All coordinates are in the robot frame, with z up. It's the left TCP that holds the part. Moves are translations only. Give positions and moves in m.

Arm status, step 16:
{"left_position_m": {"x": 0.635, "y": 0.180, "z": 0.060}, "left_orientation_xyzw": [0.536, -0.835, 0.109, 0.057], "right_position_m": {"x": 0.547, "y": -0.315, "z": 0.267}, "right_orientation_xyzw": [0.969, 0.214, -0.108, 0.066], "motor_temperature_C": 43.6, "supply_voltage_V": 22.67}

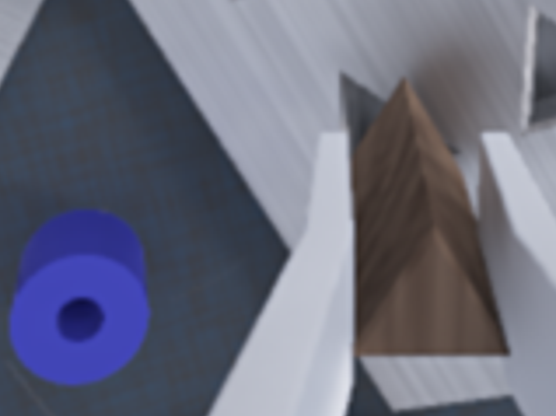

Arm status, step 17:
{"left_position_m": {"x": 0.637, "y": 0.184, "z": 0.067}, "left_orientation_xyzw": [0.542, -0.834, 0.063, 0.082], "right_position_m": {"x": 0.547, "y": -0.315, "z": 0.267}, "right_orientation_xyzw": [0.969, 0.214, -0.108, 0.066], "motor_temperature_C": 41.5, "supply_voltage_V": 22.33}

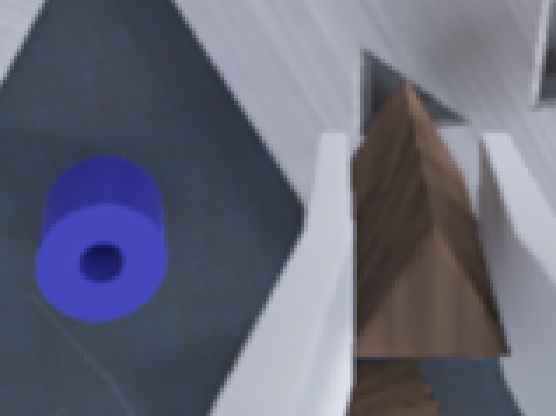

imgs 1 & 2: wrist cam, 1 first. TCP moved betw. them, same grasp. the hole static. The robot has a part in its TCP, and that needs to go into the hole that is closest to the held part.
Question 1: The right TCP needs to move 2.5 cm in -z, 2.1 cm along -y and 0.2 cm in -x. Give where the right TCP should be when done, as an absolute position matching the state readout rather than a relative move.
{"x": 0.545, "y": -0.336, "z": 0.242}
